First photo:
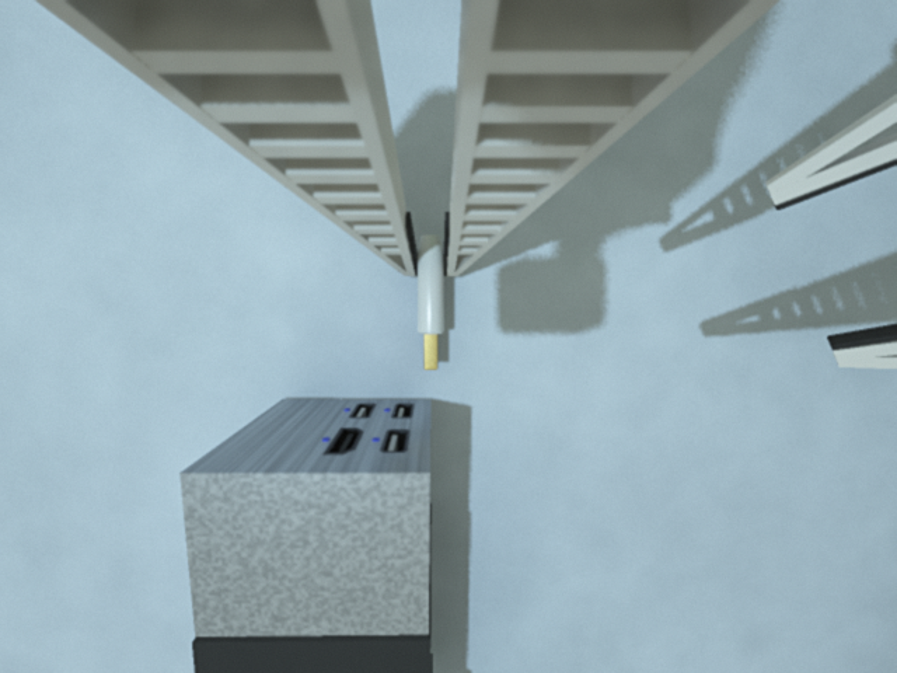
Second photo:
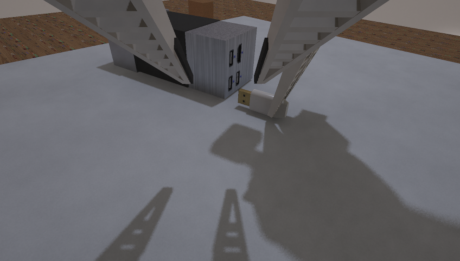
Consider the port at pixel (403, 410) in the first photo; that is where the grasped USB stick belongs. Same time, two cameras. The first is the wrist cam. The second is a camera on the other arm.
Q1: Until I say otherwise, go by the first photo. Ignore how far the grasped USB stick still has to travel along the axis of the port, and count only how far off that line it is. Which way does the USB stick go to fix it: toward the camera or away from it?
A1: Toward the camera, 3.2 mm.
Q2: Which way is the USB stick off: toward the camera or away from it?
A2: Away from the camera, 3.2 mm.
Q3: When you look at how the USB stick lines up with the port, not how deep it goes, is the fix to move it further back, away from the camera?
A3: No
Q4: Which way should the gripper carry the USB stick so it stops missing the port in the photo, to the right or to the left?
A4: It should carry it to the left.
